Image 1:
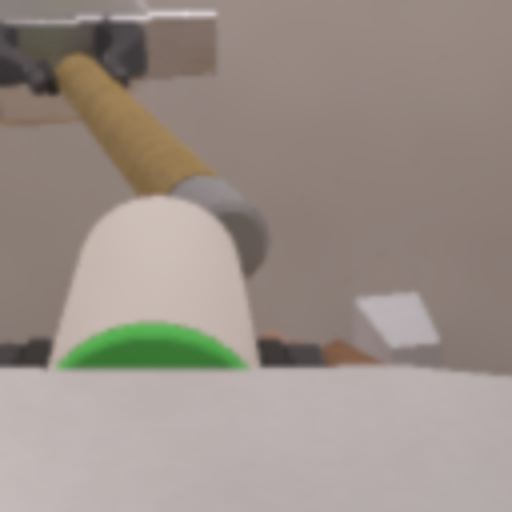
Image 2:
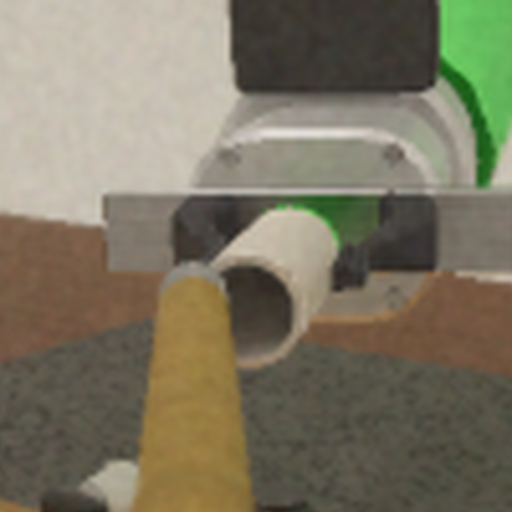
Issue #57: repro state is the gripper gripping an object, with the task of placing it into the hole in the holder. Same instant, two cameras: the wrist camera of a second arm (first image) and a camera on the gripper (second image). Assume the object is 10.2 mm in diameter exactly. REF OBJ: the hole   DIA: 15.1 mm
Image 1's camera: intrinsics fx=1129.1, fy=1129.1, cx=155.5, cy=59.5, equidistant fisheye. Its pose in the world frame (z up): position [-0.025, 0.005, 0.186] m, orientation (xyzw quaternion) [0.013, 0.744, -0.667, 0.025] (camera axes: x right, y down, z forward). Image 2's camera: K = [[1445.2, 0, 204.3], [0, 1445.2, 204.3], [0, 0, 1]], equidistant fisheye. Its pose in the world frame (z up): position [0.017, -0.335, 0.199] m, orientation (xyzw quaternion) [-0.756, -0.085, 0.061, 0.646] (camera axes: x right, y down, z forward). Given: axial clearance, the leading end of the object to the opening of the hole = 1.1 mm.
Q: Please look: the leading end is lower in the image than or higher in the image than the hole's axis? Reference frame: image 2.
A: higher

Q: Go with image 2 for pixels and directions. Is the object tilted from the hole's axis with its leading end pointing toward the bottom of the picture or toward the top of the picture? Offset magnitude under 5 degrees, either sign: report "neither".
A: neither

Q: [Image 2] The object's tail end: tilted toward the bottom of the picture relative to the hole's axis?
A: no
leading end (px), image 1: (230, 246)
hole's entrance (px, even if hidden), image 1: (159, 274)
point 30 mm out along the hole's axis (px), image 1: (161, 212)
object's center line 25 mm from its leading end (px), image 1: (181, 192)
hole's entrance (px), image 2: (247, 311)
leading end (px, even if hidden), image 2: (193, 293)
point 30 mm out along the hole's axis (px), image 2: (207, 361)
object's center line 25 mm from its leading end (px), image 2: (193, 325)
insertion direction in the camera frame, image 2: [0.21, -0.16, 0.97]
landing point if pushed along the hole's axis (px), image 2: (194, 291)
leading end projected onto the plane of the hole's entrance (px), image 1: (230, 248)

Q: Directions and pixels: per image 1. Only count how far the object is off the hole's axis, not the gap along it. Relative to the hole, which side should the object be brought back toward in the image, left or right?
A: Left

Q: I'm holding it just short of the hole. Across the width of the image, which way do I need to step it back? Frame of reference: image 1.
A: To the left.
